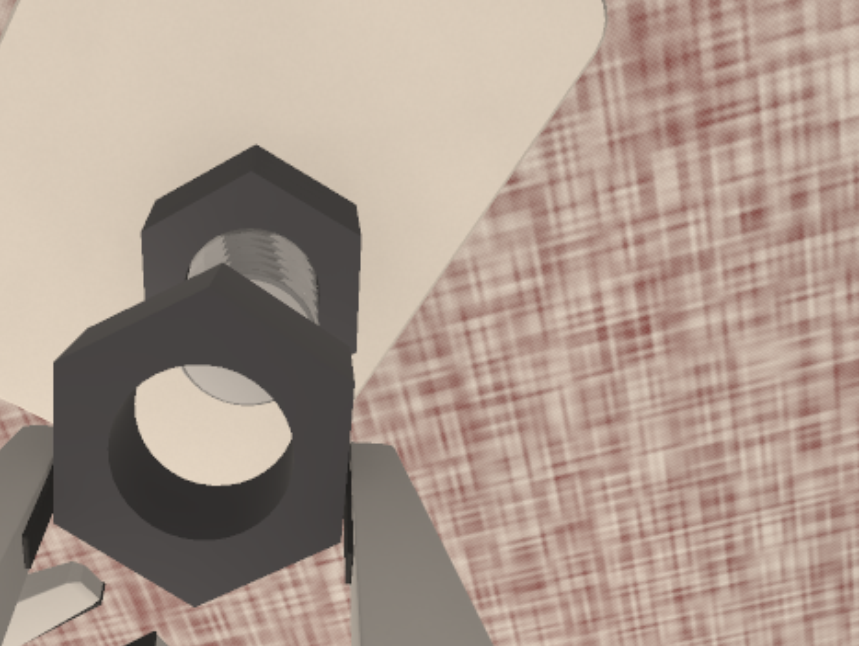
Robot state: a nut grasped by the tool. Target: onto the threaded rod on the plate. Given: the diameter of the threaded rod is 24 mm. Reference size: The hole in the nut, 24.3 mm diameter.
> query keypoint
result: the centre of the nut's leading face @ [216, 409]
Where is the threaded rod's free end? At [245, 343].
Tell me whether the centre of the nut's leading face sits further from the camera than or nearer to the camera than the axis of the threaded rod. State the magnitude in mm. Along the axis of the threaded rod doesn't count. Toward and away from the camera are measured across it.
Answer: further, 5.1 mm

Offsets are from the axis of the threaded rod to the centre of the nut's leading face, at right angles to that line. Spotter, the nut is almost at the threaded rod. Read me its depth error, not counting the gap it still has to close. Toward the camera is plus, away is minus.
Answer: -5.1 mm

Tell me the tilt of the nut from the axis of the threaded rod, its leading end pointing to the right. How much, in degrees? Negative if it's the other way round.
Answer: 2.5

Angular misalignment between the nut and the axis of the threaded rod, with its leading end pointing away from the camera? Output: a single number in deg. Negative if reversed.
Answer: 10.1

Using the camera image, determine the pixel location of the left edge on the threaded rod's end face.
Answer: [178, 333]

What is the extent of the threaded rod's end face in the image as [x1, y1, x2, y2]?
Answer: [178, 279, 313, 403]

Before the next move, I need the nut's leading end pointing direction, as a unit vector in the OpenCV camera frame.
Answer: [-0.01, -0.29, 0.96]

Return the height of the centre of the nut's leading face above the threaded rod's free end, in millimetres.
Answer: 14.3 mm

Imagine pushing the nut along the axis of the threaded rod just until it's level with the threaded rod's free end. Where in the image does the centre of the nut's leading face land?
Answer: [222, 369]
